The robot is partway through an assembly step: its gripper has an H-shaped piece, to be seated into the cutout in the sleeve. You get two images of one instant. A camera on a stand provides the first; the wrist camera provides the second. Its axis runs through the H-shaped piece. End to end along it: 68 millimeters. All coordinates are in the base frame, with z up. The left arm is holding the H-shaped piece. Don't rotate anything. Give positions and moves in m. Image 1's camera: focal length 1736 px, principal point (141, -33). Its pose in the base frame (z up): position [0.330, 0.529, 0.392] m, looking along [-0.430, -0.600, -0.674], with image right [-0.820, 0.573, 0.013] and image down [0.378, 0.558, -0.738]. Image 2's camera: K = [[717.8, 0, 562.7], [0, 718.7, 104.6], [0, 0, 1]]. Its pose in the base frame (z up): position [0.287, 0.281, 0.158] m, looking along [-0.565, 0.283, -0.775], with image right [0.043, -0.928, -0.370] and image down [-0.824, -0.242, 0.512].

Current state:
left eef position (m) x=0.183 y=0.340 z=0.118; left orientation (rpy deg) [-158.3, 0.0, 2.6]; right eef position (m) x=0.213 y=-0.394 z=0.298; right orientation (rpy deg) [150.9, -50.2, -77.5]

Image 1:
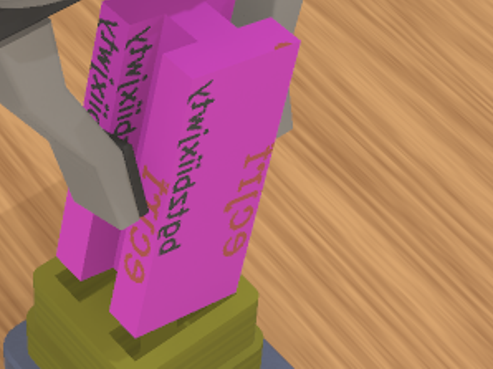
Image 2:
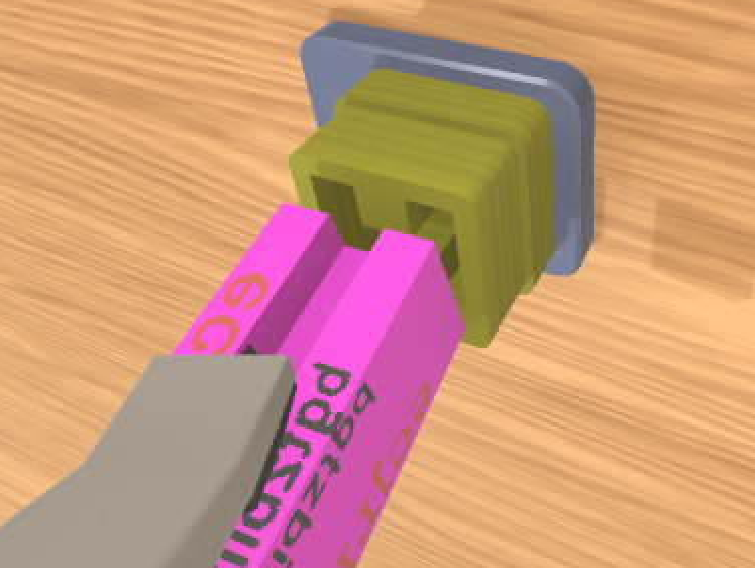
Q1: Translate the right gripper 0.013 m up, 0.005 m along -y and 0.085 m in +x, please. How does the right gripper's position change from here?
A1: x=0.085 y=-0.005 z=0.013
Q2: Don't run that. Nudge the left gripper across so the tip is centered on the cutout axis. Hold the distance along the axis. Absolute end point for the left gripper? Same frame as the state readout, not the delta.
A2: x=0.183 y=0.340 z=0.118
